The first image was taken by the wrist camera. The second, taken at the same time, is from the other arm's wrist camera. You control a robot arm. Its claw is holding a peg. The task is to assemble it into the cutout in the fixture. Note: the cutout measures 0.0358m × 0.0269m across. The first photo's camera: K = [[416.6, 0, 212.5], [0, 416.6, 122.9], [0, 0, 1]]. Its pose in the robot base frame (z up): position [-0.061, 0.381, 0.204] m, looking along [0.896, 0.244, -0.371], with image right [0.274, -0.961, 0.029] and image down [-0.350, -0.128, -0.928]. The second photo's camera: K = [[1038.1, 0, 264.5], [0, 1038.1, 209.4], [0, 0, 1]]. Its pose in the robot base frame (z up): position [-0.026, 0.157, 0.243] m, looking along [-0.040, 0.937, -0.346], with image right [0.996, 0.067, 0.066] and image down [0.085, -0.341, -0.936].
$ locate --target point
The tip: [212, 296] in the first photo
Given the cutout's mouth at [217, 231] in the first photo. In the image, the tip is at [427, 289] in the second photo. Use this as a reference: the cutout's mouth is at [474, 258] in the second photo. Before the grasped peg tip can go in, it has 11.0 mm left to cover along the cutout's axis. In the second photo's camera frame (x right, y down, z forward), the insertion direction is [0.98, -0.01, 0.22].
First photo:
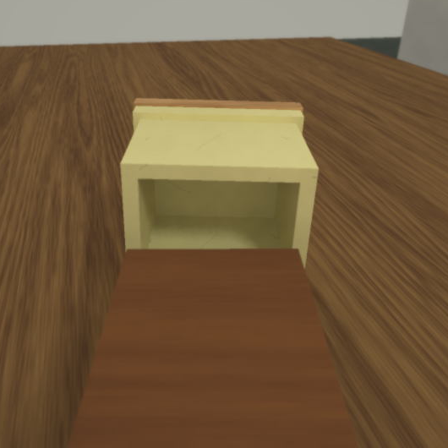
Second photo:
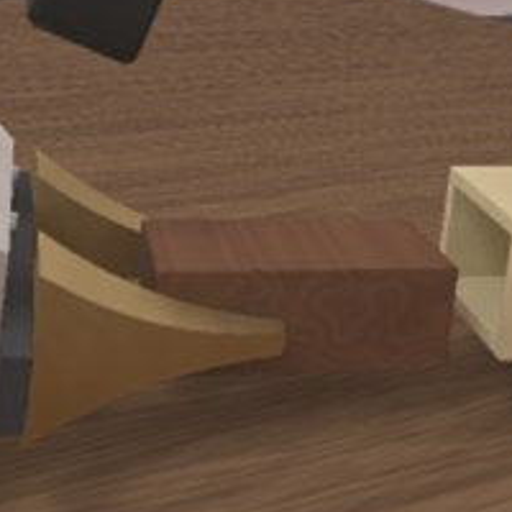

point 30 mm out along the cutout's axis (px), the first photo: [218, 342]
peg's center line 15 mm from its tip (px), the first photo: [212, 357]
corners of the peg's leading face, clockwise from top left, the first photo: [131, 249], [294, 249], [286, 338], [138, 338]
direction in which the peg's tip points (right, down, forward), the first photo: [0.00, -0.36, 0.93]
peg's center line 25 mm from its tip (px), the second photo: [332, 291]
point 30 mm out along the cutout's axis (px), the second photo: [359, 260]
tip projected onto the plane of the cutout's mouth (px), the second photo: [468, 288]
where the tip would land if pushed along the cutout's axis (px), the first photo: [212, 261]

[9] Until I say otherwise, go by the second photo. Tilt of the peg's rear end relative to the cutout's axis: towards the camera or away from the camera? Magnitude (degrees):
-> 0°

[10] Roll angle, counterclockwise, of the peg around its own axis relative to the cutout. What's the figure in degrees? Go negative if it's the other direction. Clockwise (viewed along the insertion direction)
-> +2

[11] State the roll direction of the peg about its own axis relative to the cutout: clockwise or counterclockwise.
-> counterclockwise

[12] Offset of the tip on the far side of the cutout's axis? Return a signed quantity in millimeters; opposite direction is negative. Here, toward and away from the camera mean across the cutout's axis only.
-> +4.3
